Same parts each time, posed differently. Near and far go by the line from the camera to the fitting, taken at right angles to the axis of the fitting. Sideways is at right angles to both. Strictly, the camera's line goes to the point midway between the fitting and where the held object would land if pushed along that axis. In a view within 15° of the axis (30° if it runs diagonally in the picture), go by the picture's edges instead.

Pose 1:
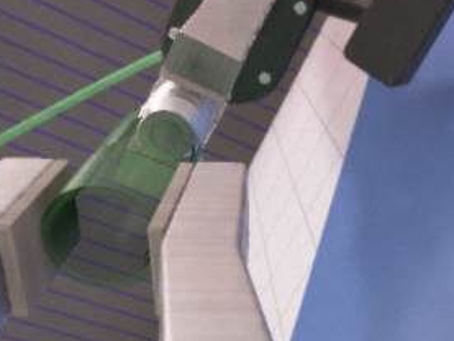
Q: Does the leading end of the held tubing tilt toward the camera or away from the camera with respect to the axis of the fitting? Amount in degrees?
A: 0°
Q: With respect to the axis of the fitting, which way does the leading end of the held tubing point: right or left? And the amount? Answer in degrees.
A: 0°
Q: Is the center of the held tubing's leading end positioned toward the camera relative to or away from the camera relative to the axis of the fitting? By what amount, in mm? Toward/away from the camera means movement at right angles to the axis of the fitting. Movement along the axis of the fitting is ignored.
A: toward, 0.1 mm
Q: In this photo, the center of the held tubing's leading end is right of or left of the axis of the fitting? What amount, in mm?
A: 0.0 mm

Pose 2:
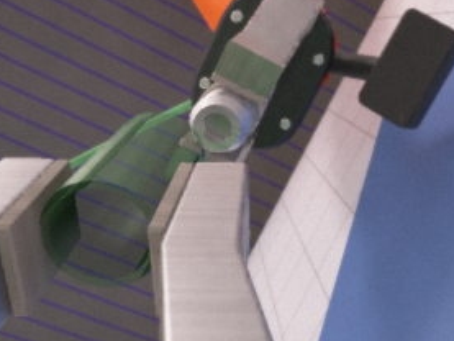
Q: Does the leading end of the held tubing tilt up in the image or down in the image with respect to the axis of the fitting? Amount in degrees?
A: up, 7°
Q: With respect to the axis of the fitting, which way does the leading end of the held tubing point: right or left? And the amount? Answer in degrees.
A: right, 2°
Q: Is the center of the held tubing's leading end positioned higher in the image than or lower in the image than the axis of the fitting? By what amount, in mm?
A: higher, 0.1 mm
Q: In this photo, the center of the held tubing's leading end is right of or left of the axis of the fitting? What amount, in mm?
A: left, 7.3 mm

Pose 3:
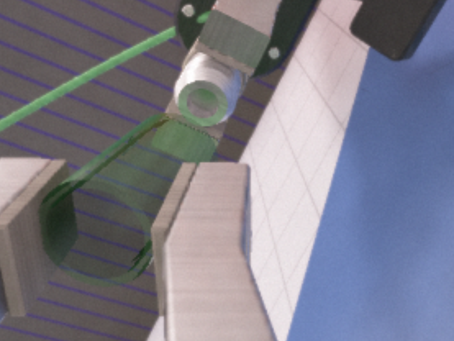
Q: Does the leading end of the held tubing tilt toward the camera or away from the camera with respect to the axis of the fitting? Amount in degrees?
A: away, 1°
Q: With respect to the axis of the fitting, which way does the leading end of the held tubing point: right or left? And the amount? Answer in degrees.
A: right, 10°
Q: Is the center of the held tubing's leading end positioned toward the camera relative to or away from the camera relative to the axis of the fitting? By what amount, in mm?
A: away, 3.0 mm
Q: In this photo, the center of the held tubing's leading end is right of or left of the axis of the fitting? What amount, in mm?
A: left, 1.1 mm

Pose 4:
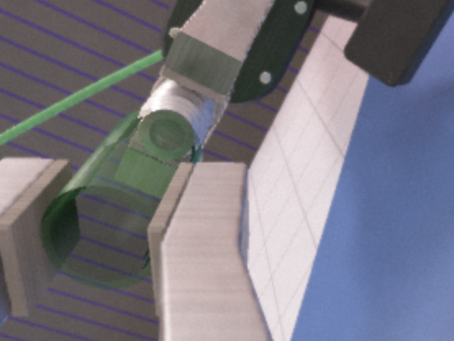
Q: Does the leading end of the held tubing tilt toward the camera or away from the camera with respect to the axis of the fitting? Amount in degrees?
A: 0°
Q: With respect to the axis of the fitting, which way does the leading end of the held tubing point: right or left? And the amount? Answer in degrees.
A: 0°
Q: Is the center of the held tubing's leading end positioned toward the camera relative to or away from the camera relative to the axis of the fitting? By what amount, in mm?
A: 0.0 mm
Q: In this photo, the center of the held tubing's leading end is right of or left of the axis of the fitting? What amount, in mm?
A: 0.0 mm

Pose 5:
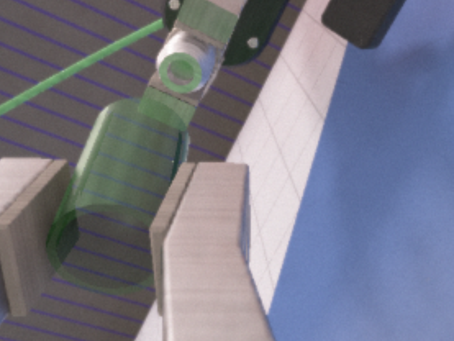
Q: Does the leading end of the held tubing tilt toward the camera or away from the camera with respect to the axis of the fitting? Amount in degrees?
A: toward, 4°
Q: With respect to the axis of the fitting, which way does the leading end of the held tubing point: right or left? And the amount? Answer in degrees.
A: left, 7°
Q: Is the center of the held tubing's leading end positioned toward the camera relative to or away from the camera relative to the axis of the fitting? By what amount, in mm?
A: toward, 3.5 mm
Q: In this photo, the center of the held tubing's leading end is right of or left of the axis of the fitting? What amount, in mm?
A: 0.0 mm

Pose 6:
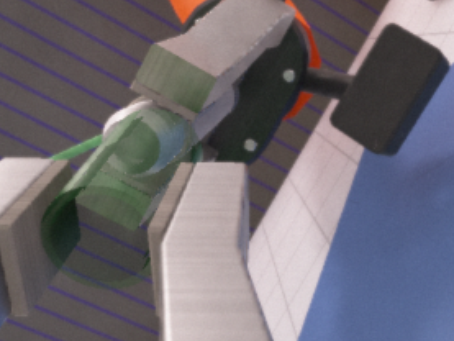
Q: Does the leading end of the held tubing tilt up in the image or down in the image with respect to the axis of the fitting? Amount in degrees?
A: up, 11°
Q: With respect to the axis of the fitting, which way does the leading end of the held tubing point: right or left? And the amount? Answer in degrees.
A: 0°
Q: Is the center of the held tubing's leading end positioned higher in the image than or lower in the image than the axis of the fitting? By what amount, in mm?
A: lower, 0.5 mm
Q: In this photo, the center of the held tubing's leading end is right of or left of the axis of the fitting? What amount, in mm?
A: right, 6.0 mm

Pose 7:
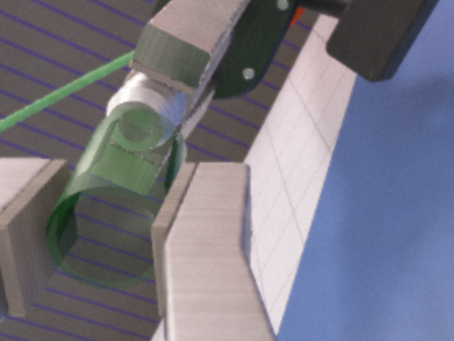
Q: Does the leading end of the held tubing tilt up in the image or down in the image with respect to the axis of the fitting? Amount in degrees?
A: up, 1°
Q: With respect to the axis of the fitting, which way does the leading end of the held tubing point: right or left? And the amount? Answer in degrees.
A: left, 7°
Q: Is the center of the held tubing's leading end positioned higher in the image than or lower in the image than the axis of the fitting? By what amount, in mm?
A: lower, 1.0 mm
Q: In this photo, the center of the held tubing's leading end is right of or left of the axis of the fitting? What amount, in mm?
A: right, 3.9 mm

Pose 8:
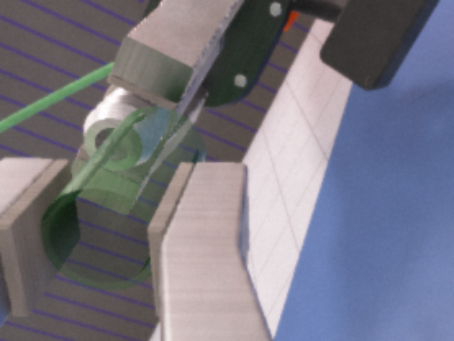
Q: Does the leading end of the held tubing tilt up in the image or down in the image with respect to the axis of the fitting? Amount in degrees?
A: up, 1°
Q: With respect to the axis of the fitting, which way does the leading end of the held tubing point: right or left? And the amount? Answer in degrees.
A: right, 2°
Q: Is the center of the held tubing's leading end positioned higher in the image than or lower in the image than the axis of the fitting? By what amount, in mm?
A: higher, 0.2 mm
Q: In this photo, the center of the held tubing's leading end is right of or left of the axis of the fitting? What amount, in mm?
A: right, 10.7 mm
